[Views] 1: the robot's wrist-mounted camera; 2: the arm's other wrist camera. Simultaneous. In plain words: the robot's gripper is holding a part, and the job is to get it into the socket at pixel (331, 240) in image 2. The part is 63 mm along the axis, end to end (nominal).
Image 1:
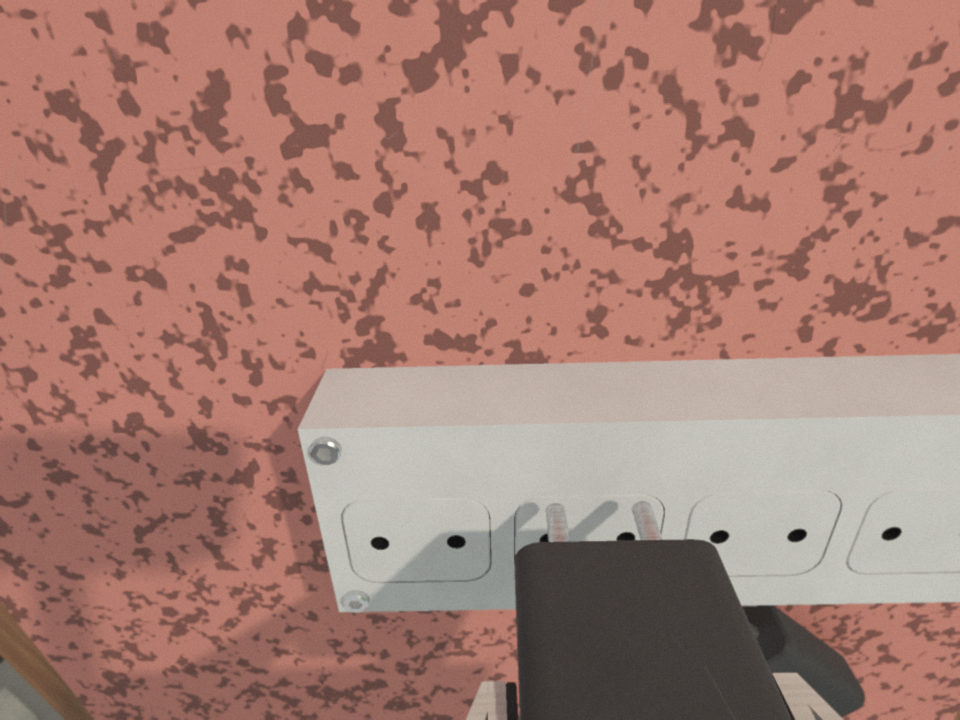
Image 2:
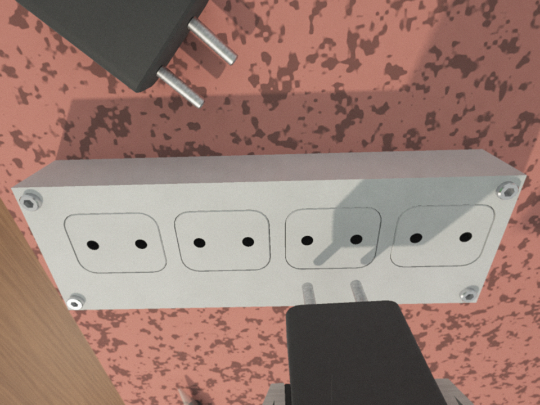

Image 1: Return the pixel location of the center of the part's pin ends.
(597, 507)
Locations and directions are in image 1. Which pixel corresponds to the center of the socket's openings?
(587, 539)
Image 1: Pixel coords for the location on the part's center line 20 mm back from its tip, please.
(614, 582)
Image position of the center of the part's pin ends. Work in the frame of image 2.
(331, 284)
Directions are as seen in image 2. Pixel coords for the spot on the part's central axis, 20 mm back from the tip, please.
(342, 326)
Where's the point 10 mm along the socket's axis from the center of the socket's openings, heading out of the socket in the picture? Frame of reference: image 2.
(336, 256)
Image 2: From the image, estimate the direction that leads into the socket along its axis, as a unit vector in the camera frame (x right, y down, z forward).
[0.00, -0.49, 0.87]
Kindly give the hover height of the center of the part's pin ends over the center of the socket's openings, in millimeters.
6.5
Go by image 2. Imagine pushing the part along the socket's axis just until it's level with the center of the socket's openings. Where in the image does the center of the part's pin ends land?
(328, 273)
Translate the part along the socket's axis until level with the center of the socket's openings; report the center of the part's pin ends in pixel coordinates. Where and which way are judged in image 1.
(592, 487)
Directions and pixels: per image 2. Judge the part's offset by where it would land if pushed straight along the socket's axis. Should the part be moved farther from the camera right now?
No
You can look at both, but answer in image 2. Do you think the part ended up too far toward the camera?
No
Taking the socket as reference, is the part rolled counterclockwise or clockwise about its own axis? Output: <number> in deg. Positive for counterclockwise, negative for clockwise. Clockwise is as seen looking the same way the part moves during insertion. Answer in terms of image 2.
1
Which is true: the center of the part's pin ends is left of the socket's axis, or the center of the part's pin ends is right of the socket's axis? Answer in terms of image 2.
left
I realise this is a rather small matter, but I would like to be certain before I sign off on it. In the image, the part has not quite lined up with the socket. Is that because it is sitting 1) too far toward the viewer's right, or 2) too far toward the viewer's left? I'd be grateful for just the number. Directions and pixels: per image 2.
2
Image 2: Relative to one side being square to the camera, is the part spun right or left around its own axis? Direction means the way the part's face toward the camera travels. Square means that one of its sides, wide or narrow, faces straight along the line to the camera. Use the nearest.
right
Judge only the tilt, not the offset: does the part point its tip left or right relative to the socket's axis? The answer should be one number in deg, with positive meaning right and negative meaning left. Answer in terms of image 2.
-1
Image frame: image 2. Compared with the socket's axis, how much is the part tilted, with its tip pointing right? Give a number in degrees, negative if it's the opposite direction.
-1
